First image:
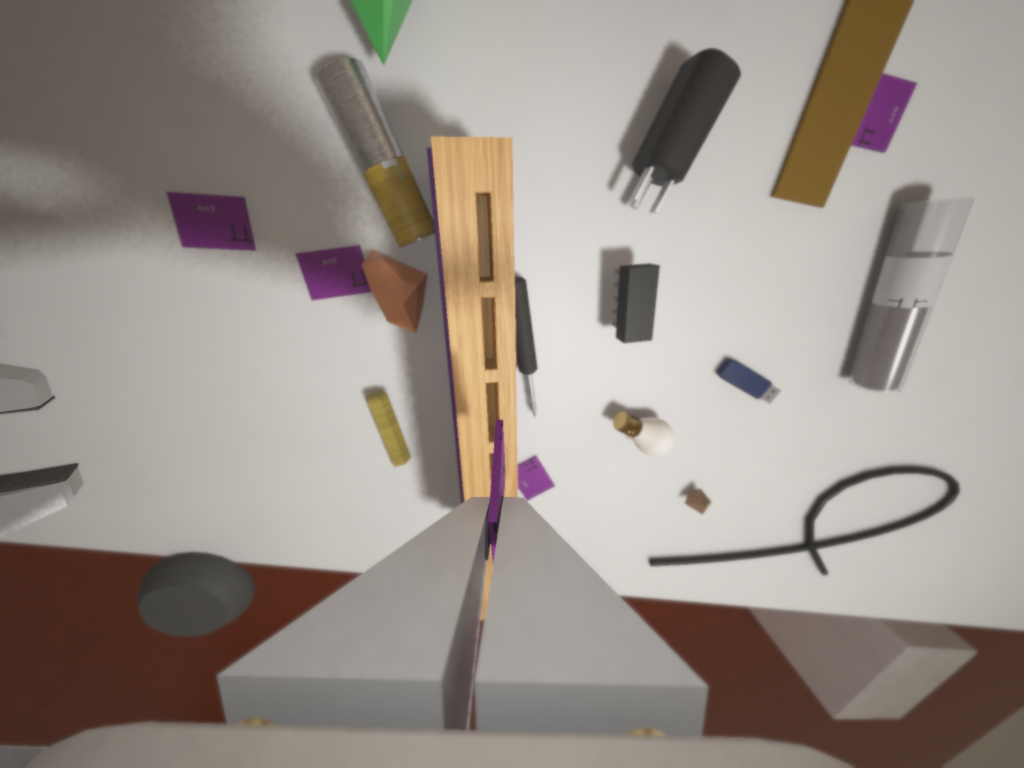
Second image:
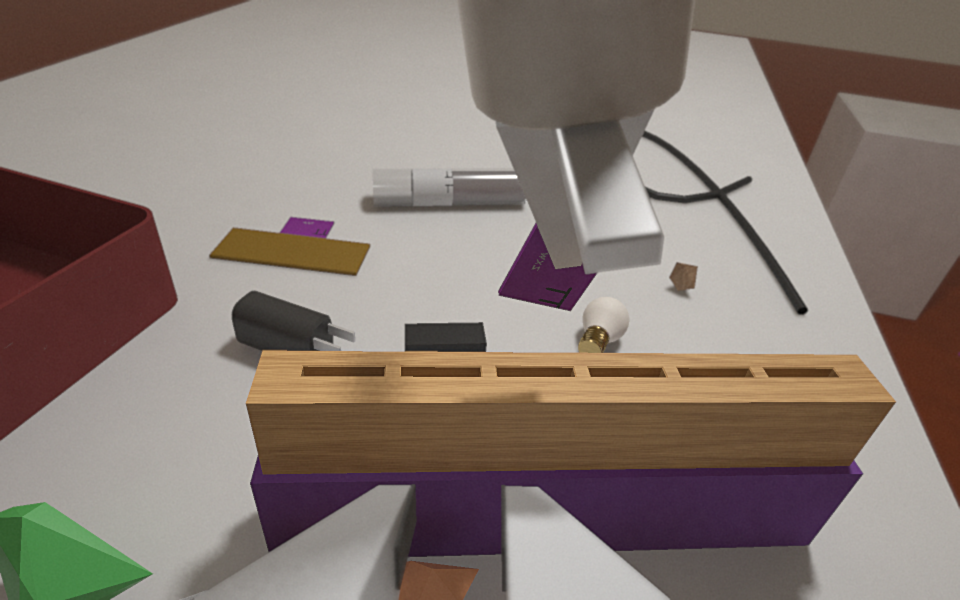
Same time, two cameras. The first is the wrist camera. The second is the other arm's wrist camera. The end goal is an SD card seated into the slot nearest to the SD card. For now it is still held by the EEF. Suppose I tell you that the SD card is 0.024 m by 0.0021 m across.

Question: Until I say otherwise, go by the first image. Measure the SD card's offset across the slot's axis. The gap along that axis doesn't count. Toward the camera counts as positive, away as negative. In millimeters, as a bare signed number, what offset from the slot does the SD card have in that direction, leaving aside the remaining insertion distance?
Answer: 4.3
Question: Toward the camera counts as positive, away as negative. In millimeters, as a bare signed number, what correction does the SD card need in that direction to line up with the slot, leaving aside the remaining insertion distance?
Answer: -4.3
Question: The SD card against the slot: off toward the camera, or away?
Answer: toward the camera
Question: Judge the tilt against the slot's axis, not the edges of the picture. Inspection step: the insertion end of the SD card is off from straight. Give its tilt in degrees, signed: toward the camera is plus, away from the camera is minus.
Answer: 14°
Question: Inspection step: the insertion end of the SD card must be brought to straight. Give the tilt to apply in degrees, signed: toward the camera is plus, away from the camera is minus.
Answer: -14°
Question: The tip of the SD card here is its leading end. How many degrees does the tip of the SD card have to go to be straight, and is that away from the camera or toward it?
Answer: 14°, away from the camera
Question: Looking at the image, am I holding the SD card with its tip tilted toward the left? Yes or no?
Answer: No
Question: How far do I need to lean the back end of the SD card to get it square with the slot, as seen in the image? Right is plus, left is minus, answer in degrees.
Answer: 11°
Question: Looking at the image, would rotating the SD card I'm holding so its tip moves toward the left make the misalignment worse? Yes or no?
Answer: No
